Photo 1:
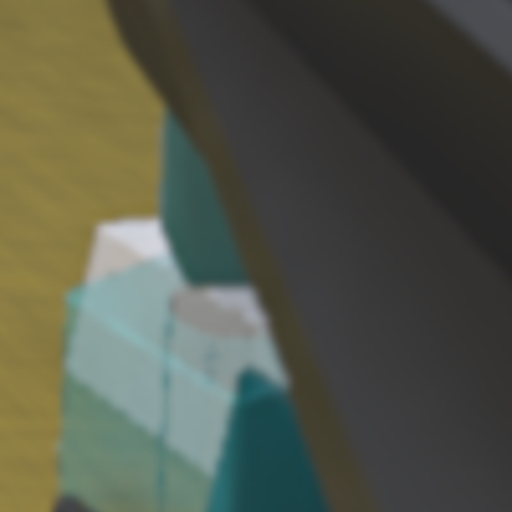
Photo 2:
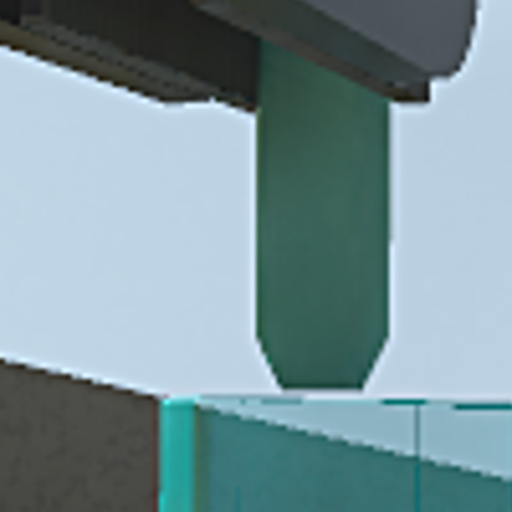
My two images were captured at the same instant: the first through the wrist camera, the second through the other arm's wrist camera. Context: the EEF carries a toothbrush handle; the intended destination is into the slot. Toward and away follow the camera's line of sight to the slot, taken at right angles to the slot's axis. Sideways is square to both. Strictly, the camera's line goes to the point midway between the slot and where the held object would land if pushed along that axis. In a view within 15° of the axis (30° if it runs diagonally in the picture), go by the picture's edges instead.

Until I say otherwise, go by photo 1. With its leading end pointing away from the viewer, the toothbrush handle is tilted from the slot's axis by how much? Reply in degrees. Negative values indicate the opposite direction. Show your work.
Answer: If it were straight, the toothbrush handle would be seen about 61° from end-on
It's seen about 61° from end-on
Its back end leans 61 - 61 = 0°
Answer: 0
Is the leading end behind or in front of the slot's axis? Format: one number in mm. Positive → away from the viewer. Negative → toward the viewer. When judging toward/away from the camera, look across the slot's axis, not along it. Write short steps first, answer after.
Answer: Photo 1: leading end at [219, 280], slot at [242, 301]
Photo 2: leading end at [320, 391], slot at [329, 400]
Let g be the gap along the axis, d the offset away from photo 1's camera, and s the offset to the right in photo 1
s ≈ -1.7 mm
In photo 1 it looks 1.2 mm out along the axis: 0.87 g + 0.49 d = 1.2
In photo 2 it looks -0.6 mm across the axis (right is positive): 0.63 d + 0.78 s = -0.6
Solving: g = 0.7 mm, d = 1.2 mm
Answer: 1.2
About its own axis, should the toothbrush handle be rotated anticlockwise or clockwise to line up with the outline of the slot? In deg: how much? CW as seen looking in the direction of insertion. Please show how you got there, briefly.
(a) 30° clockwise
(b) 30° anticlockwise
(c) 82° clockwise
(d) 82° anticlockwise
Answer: Across its leading end, its midline runs from [182, 280] to [256, 280]
Matched to the slot, that would run from [193, 291] to [244, 270]
So it's rolled about 30° clockwise
Answer: b
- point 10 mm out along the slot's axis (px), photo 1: [249, 178]
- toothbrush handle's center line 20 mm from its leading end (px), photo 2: [322, 117]
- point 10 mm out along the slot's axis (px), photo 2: [331, 261]
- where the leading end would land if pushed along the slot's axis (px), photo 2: [320, 400]
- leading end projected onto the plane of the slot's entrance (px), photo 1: [218, 288]
